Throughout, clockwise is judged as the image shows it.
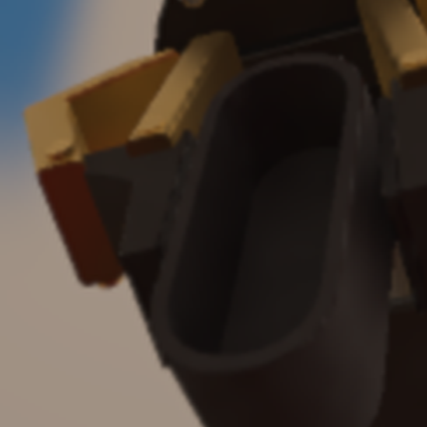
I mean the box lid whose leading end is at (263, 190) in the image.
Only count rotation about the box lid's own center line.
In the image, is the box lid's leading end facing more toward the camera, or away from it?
toward
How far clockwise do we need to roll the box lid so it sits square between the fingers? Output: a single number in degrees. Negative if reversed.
-10.3
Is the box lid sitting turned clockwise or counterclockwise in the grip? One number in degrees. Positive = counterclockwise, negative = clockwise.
-10.3
